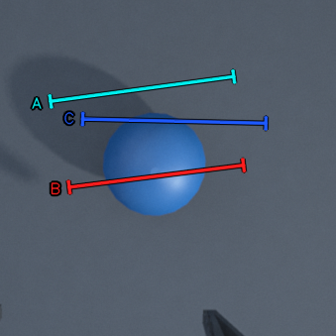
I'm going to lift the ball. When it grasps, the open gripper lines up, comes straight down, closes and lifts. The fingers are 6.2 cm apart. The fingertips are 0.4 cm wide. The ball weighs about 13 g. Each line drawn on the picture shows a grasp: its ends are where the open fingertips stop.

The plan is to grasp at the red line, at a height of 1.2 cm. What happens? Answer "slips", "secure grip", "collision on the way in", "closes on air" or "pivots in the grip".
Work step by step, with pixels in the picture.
Open fingertips: [69, 187] and [243, 165]
Way in: clear.
The fingers overlap it by 2.2 cm from their tips.
Width at the pads: 3.3 cm
Once gripped, the pads press on it about 10° from head-on.
Weight: about 13 g
Center of mass: [154, 164], 0.5 cm horizontally from the middle of where it's gripped
The pads can hold that.
Answer: secure grip
